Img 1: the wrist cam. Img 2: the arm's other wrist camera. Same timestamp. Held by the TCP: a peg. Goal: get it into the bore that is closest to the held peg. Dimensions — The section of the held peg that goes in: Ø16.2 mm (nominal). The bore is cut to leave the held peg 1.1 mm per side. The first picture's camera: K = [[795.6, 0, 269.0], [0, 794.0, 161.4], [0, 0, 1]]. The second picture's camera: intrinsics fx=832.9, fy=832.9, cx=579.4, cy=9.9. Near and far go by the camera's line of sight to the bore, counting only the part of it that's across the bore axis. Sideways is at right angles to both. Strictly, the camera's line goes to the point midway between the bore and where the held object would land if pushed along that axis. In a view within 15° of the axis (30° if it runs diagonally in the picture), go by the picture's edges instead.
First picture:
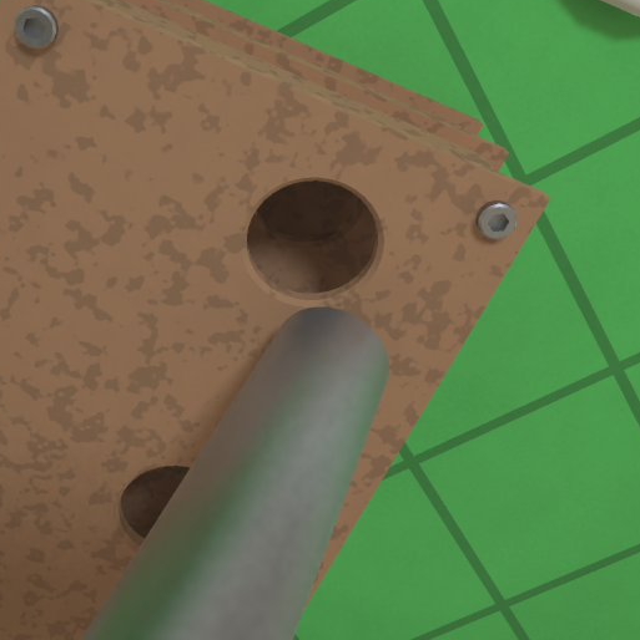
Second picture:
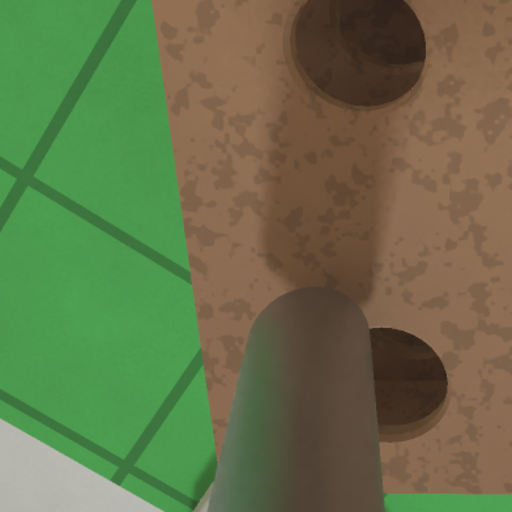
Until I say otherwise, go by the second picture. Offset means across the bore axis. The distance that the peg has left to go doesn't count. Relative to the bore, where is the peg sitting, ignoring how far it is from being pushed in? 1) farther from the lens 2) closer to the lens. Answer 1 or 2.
2

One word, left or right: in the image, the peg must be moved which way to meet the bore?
right

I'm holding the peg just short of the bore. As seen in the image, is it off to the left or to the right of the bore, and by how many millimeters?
To the left, 12 mm

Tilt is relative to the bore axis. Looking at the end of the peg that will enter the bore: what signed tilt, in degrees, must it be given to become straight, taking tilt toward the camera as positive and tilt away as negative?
16°

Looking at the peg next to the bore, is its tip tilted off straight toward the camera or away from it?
Its tip is tilted off away from the camera.

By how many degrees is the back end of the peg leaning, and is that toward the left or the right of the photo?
12°, toward the right.

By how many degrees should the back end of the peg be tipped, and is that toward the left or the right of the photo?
12°, toward the left.
